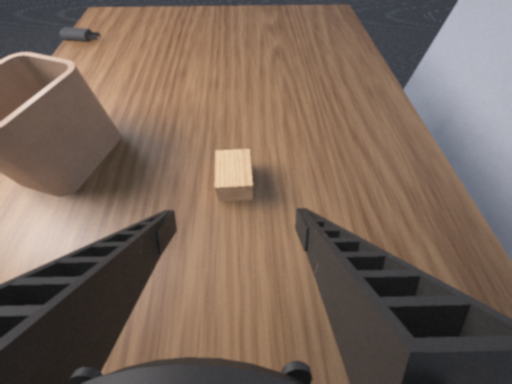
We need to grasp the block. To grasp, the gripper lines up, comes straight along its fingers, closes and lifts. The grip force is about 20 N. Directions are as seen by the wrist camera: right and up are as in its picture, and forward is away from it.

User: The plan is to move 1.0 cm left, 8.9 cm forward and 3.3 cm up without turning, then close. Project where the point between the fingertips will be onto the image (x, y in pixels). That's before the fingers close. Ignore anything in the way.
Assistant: (233, 177)

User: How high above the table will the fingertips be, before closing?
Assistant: 1.9 cm

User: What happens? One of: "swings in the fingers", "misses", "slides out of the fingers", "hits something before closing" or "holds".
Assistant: holds
